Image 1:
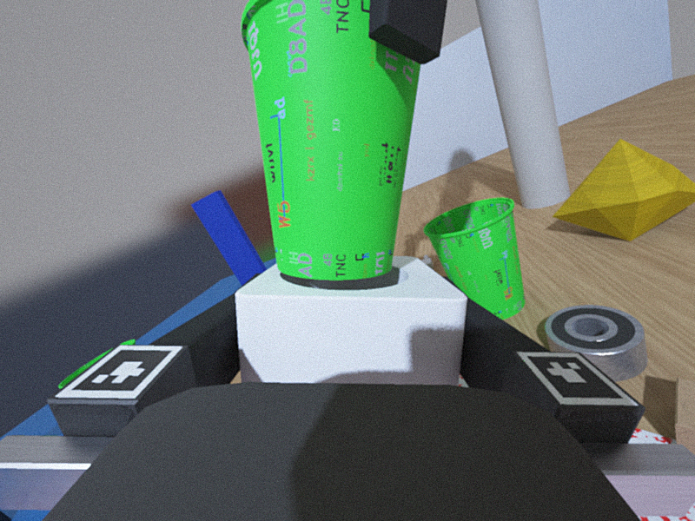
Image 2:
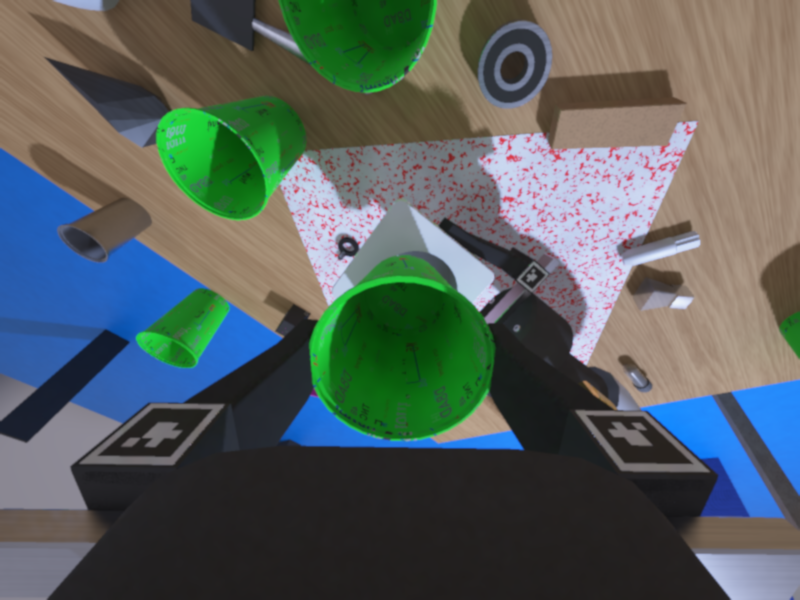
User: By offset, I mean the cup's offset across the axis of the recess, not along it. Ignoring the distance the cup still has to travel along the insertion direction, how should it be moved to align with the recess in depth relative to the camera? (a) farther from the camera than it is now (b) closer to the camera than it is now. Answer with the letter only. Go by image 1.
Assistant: b

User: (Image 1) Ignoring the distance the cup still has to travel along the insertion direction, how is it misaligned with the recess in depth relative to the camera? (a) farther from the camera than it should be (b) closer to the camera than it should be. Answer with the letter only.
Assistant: a

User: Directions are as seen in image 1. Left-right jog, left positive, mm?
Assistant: -4.0 mm

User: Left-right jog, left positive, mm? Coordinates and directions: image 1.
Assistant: -4.0 mm
